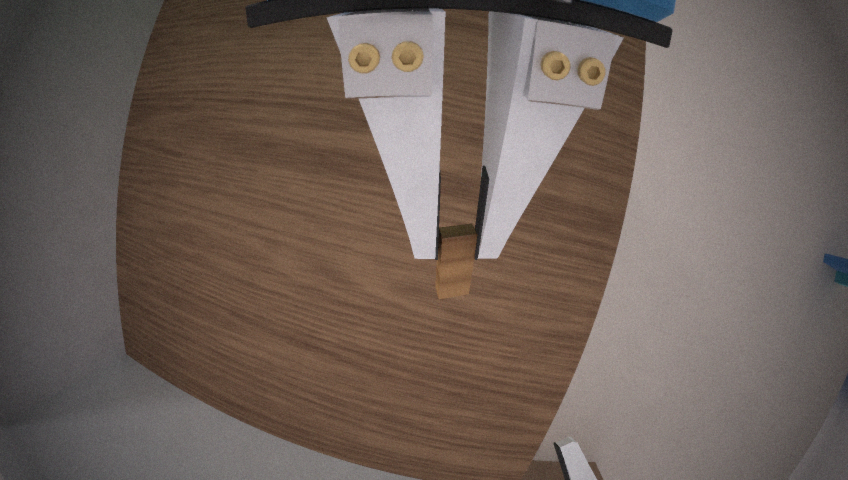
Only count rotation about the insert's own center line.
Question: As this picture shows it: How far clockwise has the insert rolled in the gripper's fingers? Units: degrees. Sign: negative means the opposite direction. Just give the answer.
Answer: -11.1
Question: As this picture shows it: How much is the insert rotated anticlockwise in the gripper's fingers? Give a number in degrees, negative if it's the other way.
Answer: 11.1
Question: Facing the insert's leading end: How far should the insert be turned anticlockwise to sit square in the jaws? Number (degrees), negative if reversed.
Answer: 11.1
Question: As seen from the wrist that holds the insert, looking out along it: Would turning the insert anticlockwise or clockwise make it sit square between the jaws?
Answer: clockwise
